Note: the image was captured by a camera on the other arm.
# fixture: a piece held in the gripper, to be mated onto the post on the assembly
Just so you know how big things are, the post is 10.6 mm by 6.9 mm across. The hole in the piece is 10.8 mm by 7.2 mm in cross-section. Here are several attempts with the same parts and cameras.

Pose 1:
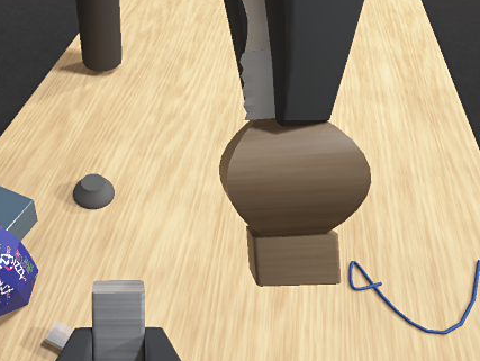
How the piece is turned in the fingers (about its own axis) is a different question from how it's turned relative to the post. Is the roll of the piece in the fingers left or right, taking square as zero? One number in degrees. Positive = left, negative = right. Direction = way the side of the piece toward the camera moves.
15

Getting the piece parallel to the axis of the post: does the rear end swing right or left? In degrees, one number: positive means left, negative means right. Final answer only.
-5

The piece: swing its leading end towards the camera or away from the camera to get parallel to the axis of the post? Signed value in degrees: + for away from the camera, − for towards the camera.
2

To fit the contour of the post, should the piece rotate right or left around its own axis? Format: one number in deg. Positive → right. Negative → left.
8

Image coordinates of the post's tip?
[118, 286]

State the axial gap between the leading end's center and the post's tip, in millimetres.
2.5 mm

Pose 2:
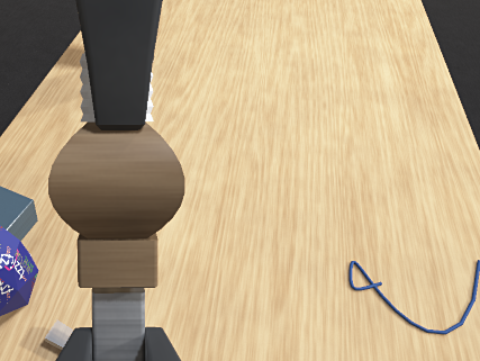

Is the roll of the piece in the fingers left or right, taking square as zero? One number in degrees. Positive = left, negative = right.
0

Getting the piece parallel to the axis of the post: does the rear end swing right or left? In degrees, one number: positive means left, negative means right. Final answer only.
0

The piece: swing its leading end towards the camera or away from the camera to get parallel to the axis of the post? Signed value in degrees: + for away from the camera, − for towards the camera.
0

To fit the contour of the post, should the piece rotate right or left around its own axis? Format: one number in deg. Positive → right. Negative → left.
0

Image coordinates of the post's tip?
[118, 286]

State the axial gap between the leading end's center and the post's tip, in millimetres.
1.9 mm
